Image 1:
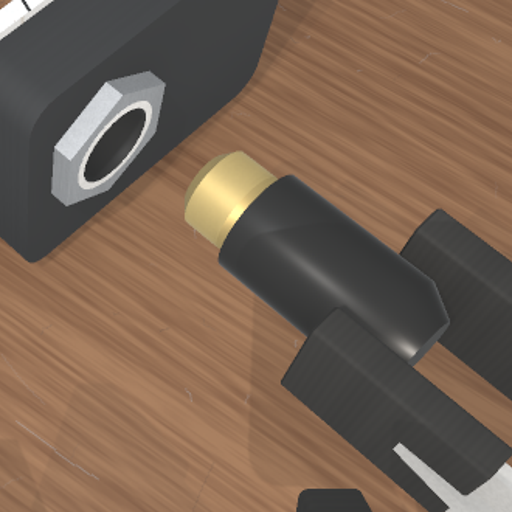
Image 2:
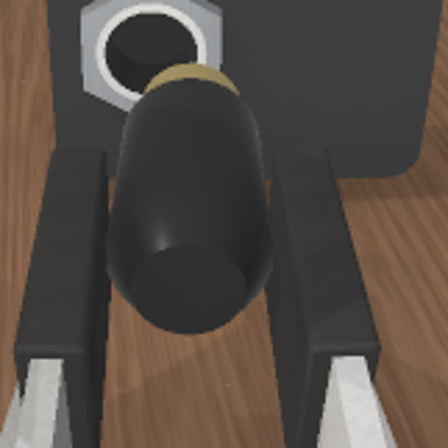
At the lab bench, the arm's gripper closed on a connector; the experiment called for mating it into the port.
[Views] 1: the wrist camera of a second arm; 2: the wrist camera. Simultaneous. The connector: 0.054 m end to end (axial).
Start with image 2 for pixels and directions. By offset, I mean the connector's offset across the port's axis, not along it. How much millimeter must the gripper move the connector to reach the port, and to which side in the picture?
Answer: 7 mm to the left

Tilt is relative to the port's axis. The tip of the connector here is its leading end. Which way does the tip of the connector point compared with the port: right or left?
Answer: Right

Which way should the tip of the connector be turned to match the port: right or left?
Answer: Left

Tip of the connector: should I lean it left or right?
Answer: Left.

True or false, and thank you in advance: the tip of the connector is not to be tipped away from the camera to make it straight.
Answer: True

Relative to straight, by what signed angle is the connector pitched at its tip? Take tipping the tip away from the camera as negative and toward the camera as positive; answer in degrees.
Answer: -4°
